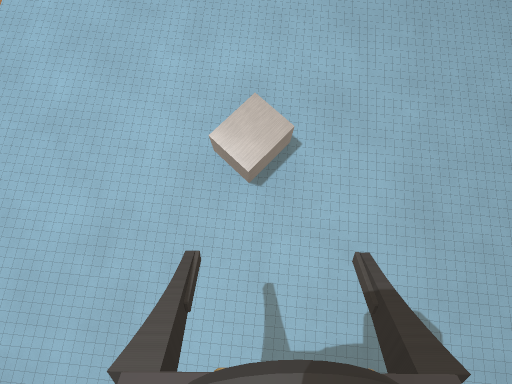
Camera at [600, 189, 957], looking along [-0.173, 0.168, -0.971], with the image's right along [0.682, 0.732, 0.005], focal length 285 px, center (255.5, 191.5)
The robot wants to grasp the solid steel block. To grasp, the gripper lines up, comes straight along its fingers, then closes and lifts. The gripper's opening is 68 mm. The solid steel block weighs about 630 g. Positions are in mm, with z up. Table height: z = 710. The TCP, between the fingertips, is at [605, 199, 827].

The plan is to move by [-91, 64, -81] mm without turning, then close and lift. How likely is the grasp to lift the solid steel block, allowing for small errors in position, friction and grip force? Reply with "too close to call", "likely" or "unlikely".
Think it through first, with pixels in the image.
Open fingertips: [206, 118] and [290, 119]
Their height above the table: 36 mm
Way in: clear.
Between the pads: nothing. They close 2 mm to the side of it.
Answer: unlikely

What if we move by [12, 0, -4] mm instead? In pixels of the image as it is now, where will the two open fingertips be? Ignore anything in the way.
[219, 274] and [369, 276]

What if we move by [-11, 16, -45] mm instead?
[222, 224] and [333, 225]
